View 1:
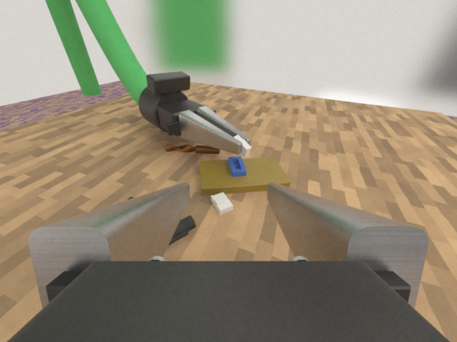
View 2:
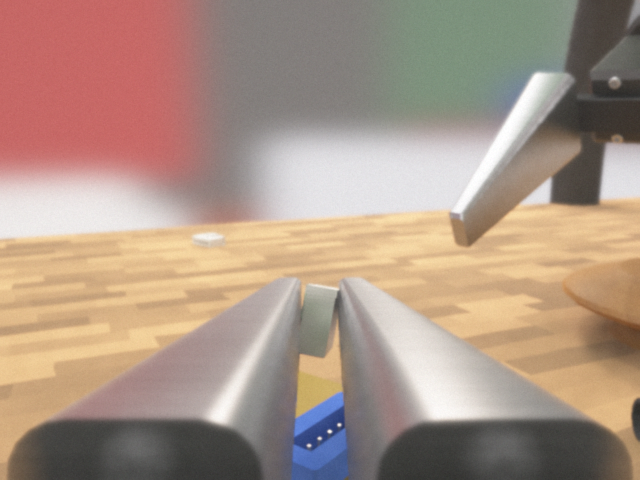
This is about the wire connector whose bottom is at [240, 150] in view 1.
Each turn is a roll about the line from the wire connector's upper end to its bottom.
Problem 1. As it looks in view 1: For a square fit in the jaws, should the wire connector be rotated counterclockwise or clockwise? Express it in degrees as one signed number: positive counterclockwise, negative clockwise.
6
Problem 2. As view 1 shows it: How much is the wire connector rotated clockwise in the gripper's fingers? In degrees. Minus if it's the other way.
6
